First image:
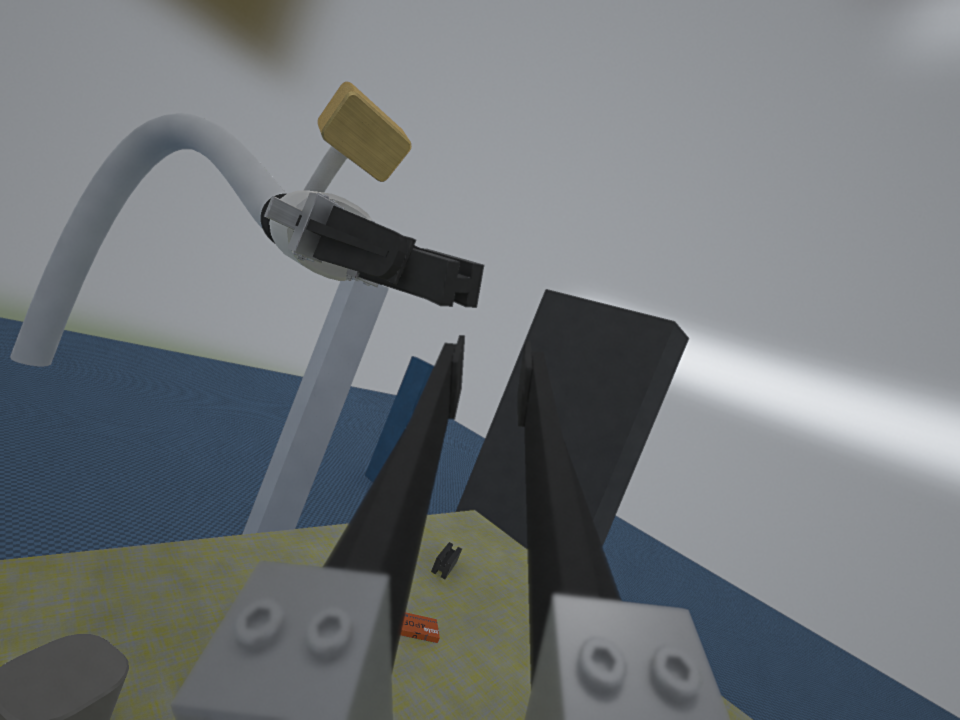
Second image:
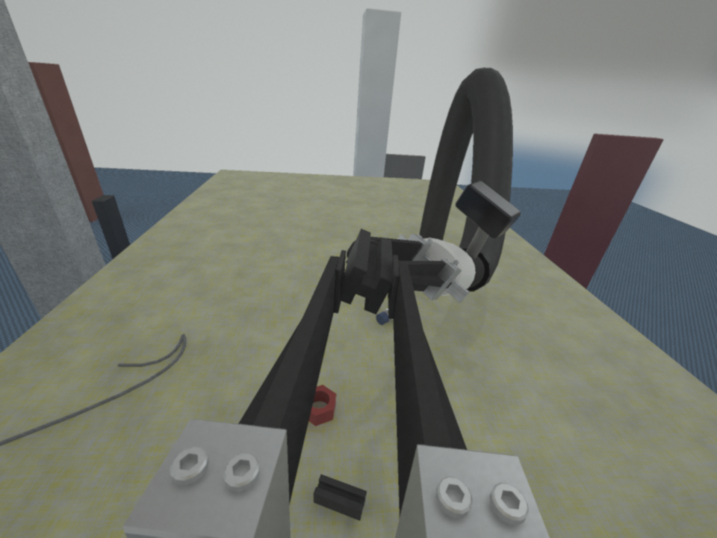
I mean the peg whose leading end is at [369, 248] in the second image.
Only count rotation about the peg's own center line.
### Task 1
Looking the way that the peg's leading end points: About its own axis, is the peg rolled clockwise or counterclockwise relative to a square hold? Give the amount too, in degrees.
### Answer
clockwise, 18°
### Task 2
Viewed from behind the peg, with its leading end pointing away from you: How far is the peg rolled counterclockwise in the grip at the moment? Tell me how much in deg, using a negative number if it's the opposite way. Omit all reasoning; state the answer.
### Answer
-18
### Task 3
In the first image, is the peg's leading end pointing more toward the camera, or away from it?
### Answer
toward
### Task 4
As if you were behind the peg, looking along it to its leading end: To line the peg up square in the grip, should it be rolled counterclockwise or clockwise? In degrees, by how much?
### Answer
counterclockwise, 18°
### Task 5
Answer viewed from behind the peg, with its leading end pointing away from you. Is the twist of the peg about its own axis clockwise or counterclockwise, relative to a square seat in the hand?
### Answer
clockwise
